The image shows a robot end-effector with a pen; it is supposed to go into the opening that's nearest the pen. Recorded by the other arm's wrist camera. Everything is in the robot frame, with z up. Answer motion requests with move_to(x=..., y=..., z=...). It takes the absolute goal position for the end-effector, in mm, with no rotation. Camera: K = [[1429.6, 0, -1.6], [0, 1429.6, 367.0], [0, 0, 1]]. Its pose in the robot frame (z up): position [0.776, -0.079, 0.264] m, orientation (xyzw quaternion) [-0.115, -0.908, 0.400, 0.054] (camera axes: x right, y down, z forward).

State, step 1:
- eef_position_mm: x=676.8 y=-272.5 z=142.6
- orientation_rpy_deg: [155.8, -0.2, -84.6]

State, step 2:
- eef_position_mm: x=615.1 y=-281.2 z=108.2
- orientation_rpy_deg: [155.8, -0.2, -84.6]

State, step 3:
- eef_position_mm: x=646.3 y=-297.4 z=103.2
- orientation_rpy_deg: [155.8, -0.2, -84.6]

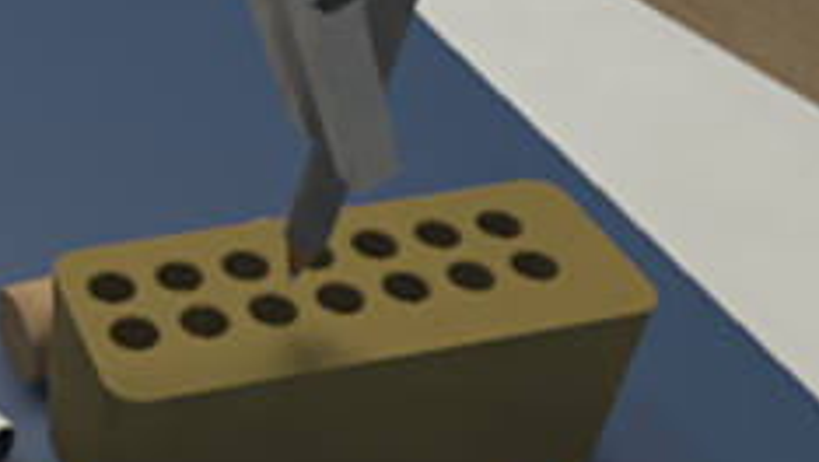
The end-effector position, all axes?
x=646.3 y=-297.4 z=103.2
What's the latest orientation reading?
[155.8, -0.2, -84.6]
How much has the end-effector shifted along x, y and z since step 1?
x=-30.5 y=-24.9 z=-39.4
